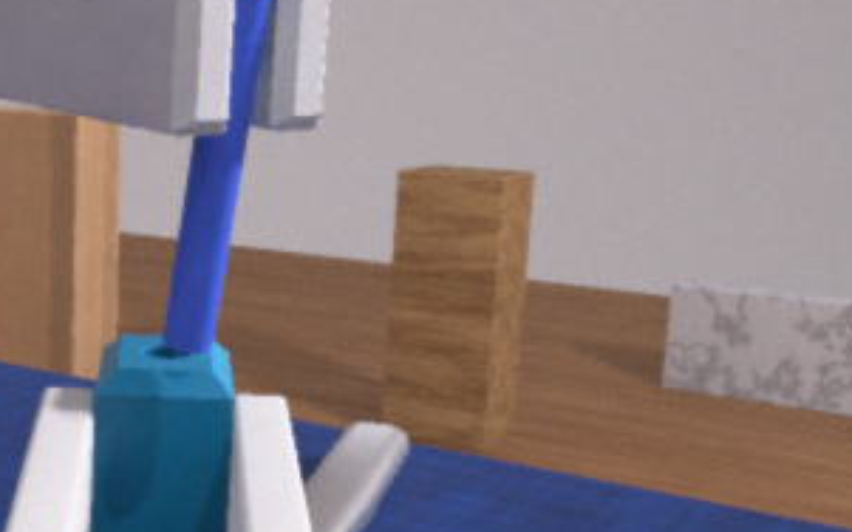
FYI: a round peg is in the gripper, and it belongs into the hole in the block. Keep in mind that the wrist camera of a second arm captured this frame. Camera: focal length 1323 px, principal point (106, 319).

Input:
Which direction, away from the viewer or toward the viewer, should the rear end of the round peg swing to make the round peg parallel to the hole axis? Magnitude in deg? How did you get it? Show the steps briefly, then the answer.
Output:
If it were straight, the round peg would be seen about 75° from end-on
It's seen about 67° from end-on
Its rear end leans 75 - 67 = 8° toward the viewer, so its tip points away from the viewer
=> 8° away
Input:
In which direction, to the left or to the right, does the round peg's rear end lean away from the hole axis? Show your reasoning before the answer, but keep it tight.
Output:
Tip at (187, 342)
20 mm back along its center line: (226, 97)
If it were straight, that would be at (198, 88)
The difference has a component of 28.4 px to the right
At about 13.41 px/mm, that's 28.4 / 13.41 = 2.1 mm
Its rear end leans asin(2.1 / 20) = 6° that way, so its tip points to the left
=> right
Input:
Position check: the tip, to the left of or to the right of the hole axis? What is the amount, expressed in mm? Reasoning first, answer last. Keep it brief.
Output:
Tip at (187, 342), hole at (166, 351)
Gap along the axis ≈ 5.4 mm
Pushed straight in, it lands at (184, 407)
Its miss has a component of 20.4 px to the right
Scale that way ≈ 11.57 px/mm
Offset = 20.4 / 11.57 = 1.8 mm
=> 1.8 mm right
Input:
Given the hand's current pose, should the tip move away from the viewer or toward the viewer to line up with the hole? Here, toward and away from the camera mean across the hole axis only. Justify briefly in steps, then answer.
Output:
Tip at (187, 342), hole at (166, 351)
Gap along the axis ≈ 5.4 mm
Pushed straight in, it lands at (184, 407)
Its miss has a component of 54.7 px toward the viewer
Scale that way ≈ 3.38 px/mm
Offset = 54.7 / 3.38 = 16.2 mm
=> away
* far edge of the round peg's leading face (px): (187, 333)
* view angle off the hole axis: 74°
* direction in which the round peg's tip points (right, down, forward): [-0.12, 0.91, 0.39]
